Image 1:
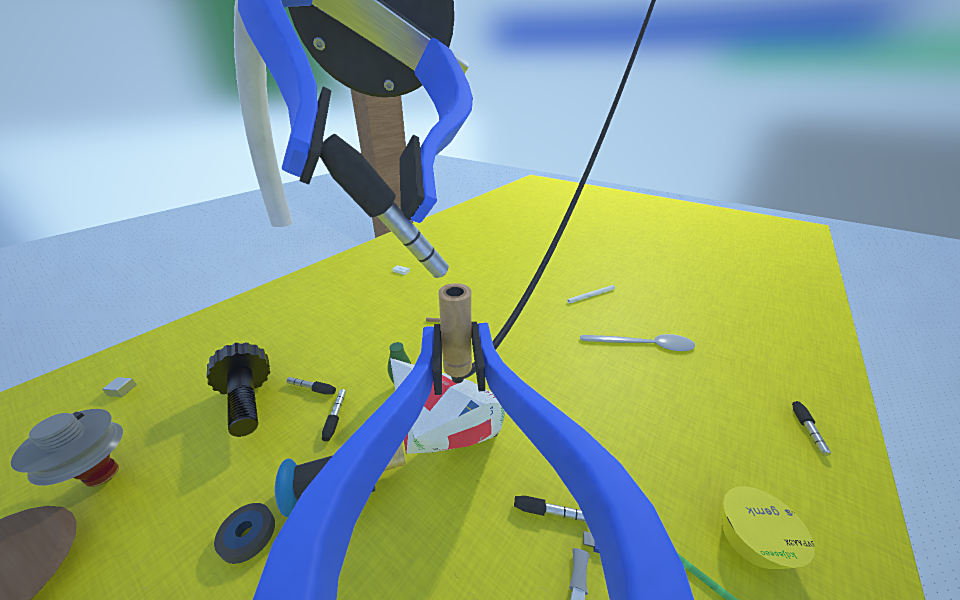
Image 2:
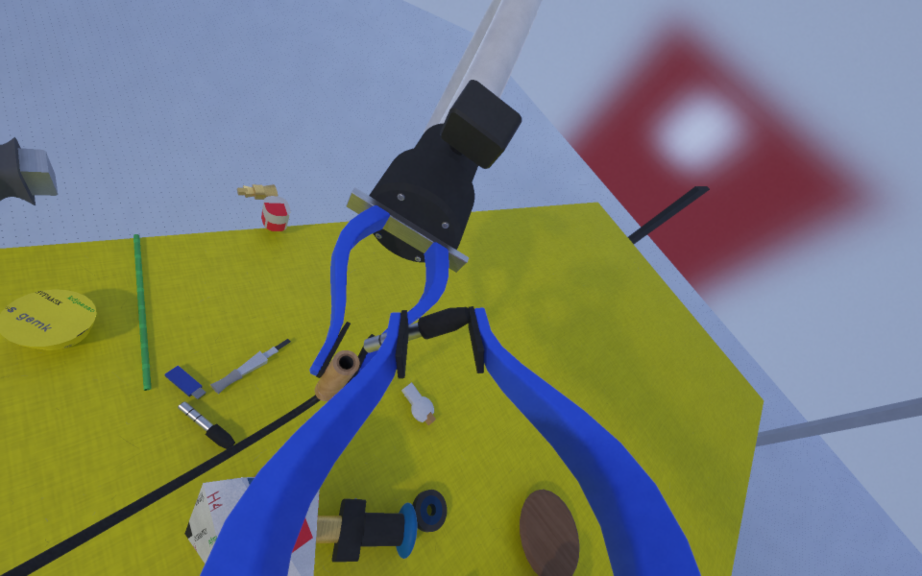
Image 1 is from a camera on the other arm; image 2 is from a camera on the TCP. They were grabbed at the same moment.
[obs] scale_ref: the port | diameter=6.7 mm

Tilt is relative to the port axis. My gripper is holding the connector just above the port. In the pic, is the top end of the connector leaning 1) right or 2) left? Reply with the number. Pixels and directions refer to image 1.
2
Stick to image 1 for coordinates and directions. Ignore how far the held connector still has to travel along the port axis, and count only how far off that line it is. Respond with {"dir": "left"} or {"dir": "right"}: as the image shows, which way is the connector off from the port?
{"dir": "left"}
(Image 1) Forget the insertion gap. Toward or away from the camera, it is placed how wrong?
Too much toward the camera
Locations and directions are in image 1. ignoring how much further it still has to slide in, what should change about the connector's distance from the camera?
make it farther
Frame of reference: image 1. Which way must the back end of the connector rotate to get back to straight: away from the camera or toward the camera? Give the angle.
Away from the camera, 11.0°
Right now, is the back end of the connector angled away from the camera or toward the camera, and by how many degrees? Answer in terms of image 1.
Toward the camera, 11.0 degrees
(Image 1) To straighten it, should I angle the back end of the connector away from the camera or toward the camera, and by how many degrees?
Away from the camera, 11.0 degrees
